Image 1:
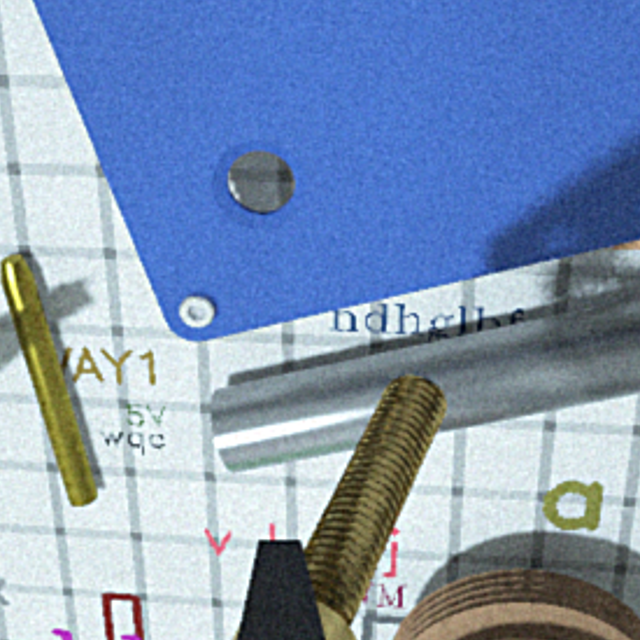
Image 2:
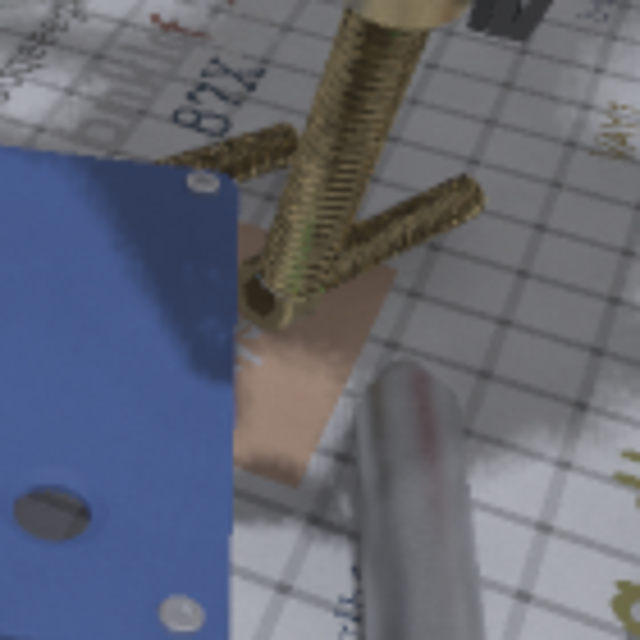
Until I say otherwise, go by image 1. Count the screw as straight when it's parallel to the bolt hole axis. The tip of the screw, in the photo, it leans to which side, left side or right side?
right
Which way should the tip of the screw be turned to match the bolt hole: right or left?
Left
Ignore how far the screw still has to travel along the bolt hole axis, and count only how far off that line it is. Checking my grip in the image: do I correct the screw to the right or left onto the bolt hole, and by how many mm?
Left, 24.6 mm
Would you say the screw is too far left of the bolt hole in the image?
No
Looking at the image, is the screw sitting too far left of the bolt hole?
No
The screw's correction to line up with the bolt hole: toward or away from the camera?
Toward
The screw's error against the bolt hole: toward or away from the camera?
Away
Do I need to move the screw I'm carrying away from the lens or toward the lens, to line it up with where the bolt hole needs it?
I need to move it toward the lens.
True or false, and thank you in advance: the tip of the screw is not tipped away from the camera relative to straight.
True
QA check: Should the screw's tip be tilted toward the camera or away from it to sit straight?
The tip should be tilted 7° away from the camera.
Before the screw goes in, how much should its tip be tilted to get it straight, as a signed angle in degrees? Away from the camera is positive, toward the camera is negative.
+7°
